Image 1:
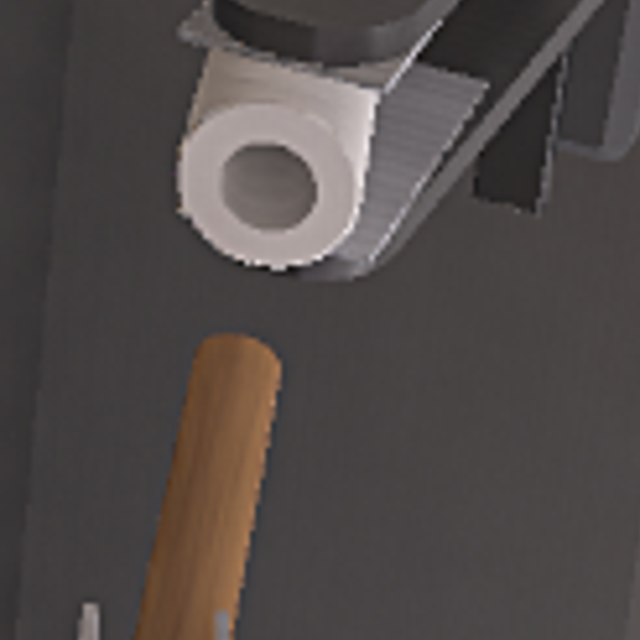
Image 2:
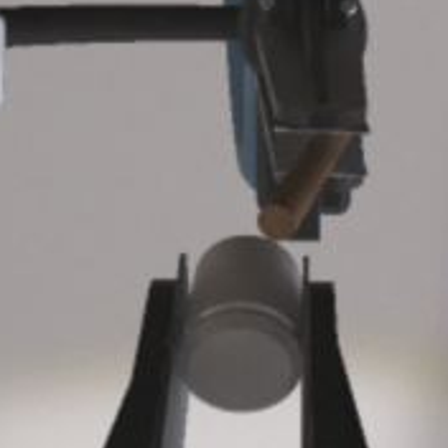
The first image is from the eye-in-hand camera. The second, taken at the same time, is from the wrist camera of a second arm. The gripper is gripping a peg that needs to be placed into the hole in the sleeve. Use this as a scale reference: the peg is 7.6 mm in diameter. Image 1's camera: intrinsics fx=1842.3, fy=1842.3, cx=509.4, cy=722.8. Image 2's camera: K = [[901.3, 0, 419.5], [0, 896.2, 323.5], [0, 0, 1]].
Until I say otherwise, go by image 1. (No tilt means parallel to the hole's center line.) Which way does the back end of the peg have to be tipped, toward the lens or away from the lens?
Toward the lens
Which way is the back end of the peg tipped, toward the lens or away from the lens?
Away from the lens
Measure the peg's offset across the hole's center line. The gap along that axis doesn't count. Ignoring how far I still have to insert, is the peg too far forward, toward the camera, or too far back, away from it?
It's too far back.
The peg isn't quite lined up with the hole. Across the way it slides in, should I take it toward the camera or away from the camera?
toward
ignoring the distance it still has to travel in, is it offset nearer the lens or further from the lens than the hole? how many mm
further from the lens, 4 mm
